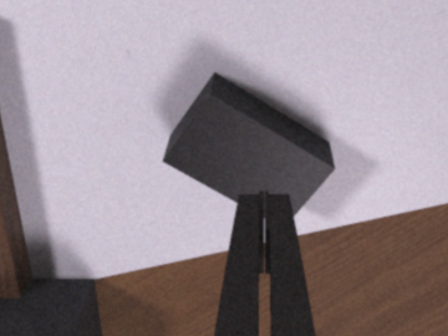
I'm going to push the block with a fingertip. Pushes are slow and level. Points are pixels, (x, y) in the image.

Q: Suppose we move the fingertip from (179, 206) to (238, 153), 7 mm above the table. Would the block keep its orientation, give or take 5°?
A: Yes.
